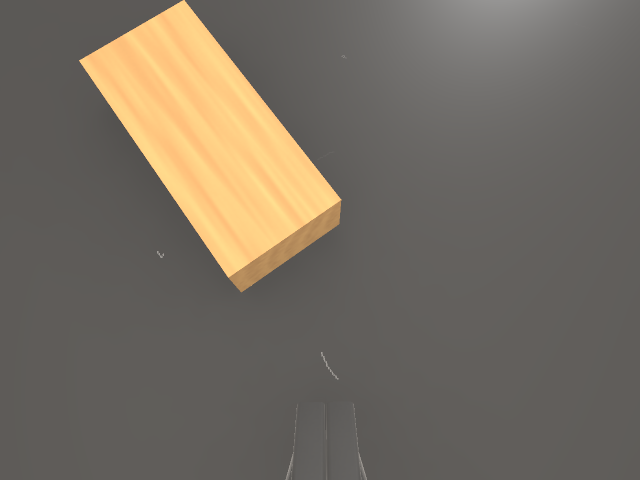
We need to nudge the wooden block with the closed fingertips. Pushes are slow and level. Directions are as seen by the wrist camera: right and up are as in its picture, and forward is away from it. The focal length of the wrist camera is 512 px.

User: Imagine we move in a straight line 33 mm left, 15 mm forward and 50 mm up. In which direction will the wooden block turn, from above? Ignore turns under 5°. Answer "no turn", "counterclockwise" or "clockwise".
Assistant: clockwise
